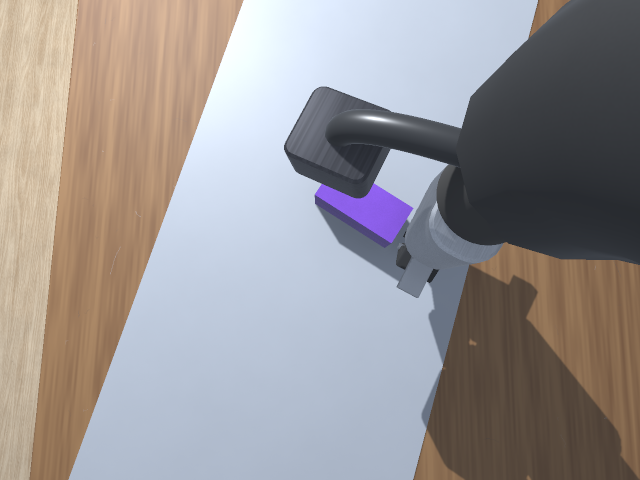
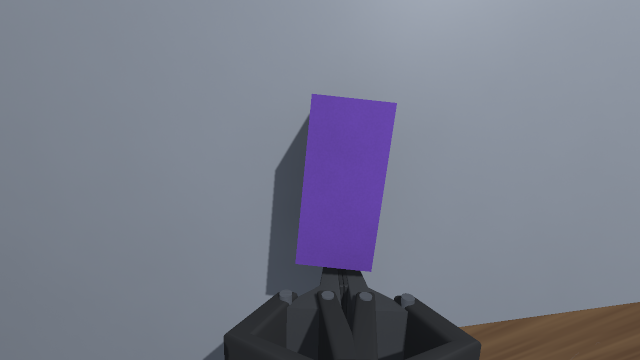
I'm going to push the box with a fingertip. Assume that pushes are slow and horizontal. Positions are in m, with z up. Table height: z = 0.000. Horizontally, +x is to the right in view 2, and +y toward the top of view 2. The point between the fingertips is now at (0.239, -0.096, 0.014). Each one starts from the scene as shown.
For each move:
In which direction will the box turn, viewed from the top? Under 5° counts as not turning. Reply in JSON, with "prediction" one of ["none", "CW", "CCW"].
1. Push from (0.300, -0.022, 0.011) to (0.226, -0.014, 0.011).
{"prediction": "CCW"}
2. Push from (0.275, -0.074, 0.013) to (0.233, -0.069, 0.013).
{"prediction": "CW"}
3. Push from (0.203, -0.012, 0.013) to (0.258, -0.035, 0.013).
{"prediction": "CW"}
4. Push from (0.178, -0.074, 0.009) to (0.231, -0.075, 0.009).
{"prediction": "CCW"}
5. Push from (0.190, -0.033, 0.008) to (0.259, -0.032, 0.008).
{"prediction": "CW"}
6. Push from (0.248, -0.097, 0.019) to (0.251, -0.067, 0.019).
{"prediction": "CCW"}
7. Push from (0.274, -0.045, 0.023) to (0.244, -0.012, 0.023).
{"prediction": "CCW"}
